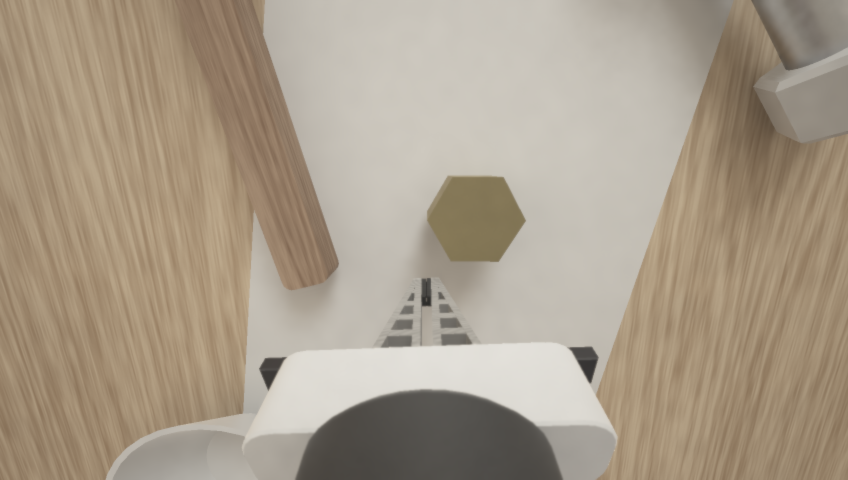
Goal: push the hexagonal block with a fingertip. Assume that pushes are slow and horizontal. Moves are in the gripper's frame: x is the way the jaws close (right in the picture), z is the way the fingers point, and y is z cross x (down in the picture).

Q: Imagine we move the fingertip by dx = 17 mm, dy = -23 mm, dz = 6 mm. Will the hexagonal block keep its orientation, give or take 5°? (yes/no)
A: yes

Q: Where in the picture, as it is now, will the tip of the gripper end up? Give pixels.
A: [458, 238]

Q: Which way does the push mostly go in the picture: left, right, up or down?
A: up
